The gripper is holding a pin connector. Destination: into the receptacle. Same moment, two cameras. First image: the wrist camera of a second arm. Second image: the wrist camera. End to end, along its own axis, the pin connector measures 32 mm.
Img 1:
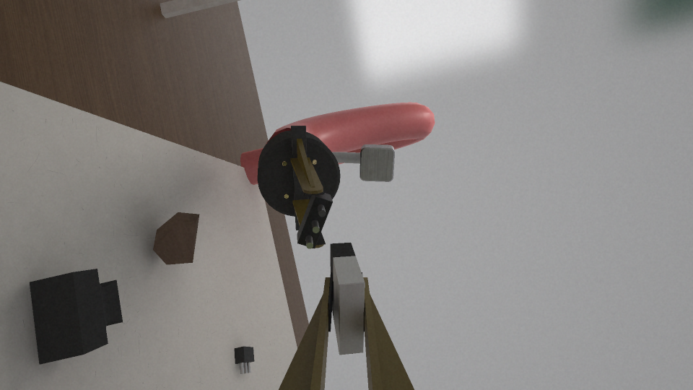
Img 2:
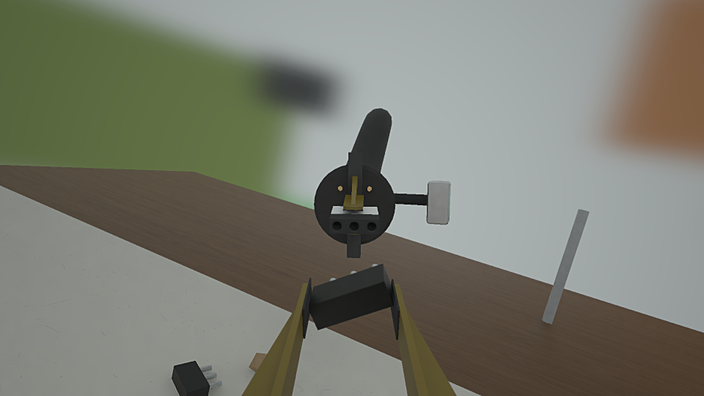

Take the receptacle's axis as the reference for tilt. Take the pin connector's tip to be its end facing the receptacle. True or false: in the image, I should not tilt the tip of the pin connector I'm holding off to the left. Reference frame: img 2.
False
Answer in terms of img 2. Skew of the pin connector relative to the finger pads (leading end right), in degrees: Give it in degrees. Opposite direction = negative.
3
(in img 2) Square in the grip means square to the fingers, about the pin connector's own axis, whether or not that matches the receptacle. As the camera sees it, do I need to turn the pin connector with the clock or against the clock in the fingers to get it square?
with
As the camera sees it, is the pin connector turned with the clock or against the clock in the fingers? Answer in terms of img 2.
against
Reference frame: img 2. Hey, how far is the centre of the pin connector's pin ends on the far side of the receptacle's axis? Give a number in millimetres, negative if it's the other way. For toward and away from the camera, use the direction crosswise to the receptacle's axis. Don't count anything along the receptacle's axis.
9.6
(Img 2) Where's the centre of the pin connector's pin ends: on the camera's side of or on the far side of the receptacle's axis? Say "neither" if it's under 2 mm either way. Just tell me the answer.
far side
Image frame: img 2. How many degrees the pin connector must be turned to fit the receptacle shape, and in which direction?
22° clockwise
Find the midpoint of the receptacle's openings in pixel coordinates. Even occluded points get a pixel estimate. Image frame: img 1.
(340, 273)
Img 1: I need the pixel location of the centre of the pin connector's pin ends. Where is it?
(316, 229)
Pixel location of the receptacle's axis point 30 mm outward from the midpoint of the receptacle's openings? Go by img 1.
(334, 247)
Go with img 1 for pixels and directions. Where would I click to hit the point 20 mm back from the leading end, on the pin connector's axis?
(314, 219)
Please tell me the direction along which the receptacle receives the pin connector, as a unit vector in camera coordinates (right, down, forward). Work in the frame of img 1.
[0.14, 0.30, -0.94]
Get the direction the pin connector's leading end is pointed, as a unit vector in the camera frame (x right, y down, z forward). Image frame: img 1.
[0.14, 0.27, -0.95]
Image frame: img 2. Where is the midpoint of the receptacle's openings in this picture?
(354, 226)
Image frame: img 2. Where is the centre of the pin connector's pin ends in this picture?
(353, 275)
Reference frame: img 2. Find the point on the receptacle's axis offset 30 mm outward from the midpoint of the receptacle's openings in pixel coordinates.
(353, 241)
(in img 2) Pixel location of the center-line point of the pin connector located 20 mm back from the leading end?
(351, 292)
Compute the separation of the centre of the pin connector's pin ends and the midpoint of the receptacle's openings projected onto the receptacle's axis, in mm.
56.9
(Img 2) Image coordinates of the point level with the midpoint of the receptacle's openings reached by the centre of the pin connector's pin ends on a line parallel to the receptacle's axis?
(355, 239)
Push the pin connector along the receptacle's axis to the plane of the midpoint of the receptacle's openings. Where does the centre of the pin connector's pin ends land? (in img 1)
(322, 273)
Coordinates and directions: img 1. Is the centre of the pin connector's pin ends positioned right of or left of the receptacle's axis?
left
